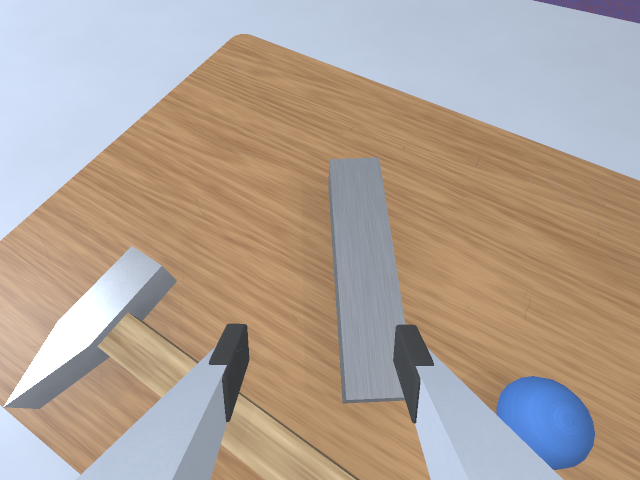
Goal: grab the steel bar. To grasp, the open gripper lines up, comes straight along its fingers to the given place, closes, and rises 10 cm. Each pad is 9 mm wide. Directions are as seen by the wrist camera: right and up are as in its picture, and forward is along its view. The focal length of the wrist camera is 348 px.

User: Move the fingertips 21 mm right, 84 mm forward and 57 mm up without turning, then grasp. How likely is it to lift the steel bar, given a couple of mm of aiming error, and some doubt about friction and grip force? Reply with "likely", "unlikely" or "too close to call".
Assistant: unlikely

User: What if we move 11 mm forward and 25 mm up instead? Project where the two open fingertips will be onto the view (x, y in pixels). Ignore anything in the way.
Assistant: (256, 249) and (386, 249)

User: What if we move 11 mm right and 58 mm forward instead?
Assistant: (300, 303) and (389, 303)

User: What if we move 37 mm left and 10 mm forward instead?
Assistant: (131, 332) and (262, 333)

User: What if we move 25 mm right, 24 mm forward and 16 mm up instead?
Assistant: (336, 275) and (452, 275)

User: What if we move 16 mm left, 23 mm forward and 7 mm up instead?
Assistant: (216, 300) and (332, 301)

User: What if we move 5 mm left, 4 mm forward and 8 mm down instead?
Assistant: (232, 367) and (372, 368)
